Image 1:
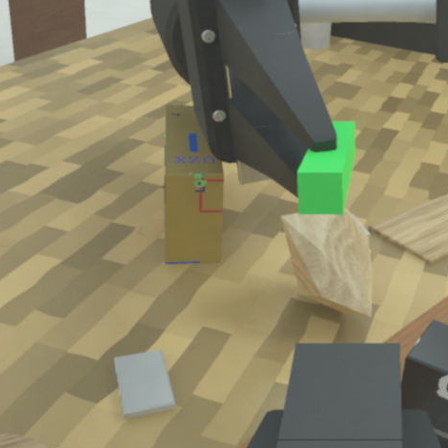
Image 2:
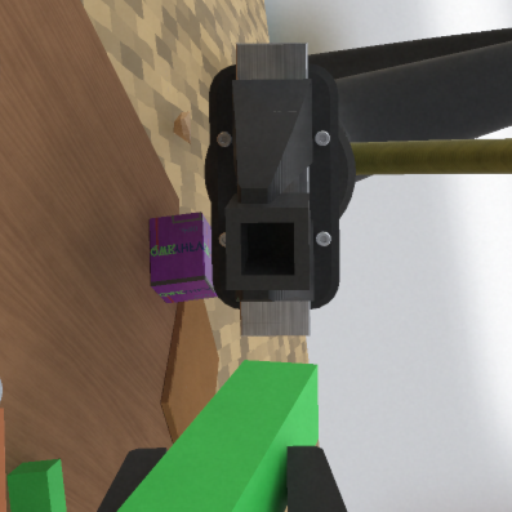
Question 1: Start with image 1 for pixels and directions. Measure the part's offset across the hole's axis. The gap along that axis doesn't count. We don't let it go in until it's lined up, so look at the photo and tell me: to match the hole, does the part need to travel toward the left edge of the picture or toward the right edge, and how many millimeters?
Toward the right edge, 12 mm

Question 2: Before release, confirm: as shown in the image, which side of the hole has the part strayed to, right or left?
Left

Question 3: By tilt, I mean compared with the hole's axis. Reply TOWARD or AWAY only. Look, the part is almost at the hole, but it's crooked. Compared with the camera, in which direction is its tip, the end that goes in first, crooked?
TOWARD

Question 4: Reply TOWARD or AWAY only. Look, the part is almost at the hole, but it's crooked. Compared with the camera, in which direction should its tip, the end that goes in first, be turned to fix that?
AWAY

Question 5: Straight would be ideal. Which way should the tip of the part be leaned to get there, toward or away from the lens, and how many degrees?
Away from the lens, 11°

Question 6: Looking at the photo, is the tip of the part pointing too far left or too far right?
It's pointing too far left.

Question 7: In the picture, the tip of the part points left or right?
left

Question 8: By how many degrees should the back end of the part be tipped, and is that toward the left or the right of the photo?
2°, toward the left.

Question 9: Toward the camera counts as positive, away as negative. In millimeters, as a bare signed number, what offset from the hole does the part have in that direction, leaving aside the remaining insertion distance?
4

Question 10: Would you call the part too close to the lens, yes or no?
Yes

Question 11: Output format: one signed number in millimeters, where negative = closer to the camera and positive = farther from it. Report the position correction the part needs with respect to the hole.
4
